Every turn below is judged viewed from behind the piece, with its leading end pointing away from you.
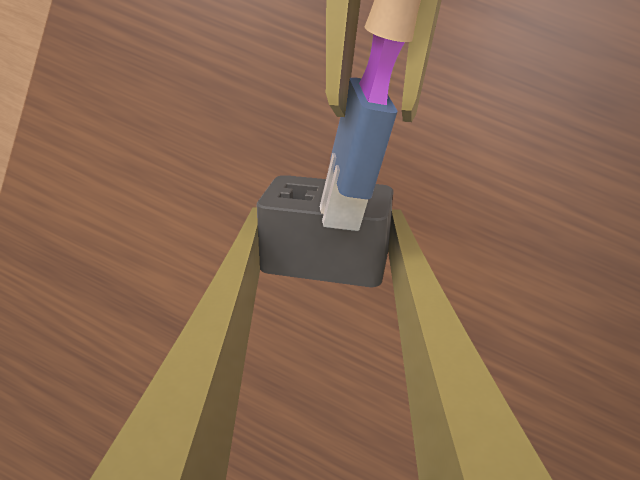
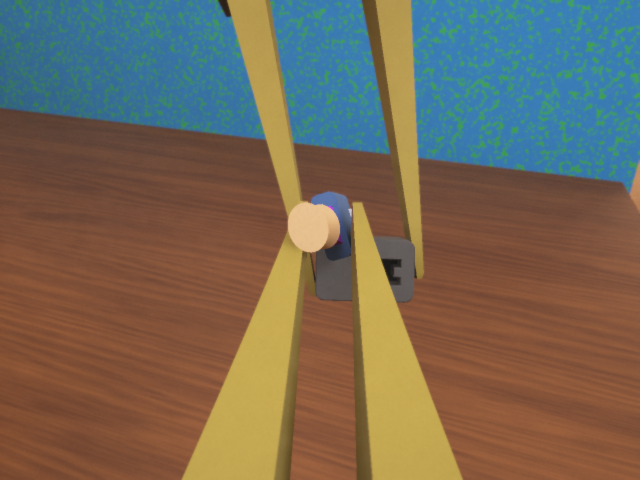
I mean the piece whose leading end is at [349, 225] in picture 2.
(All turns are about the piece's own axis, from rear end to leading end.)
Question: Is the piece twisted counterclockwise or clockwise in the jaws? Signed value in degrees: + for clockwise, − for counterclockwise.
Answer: -18
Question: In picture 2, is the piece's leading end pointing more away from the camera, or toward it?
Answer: away
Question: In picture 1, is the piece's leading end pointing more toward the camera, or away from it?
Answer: away
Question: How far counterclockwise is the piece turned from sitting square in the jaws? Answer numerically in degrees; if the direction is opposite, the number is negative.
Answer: 18
